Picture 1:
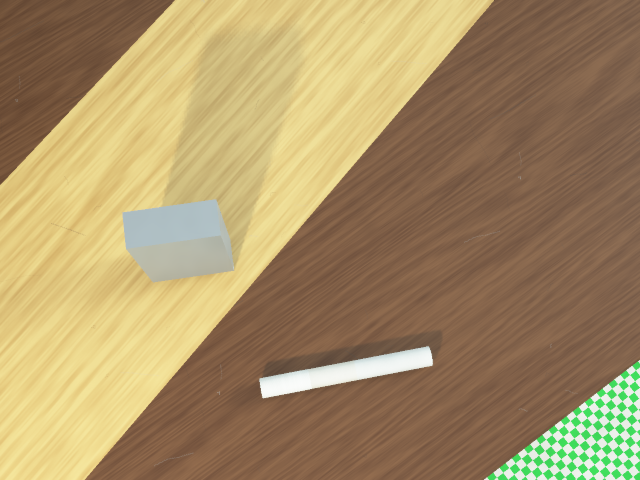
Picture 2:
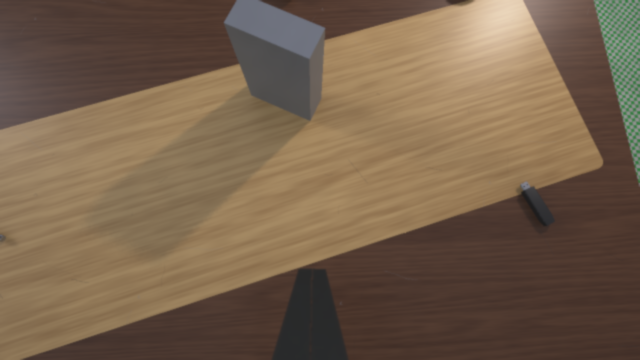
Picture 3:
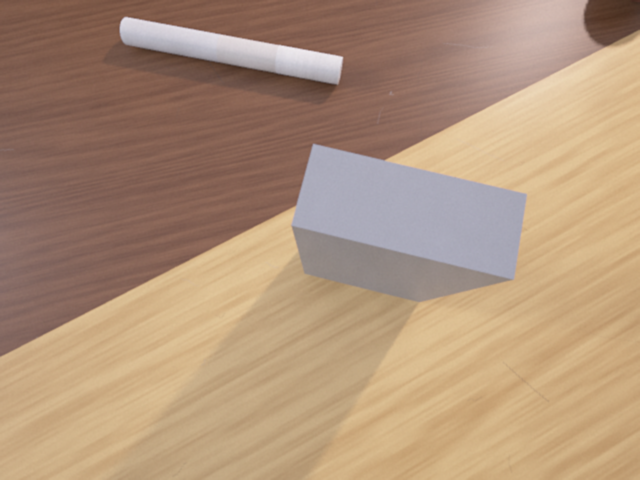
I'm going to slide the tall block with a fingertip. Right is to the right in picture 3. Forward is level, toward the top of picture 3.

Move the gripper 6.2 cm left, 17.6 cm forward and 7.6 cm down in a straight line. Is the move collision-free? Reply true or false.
true
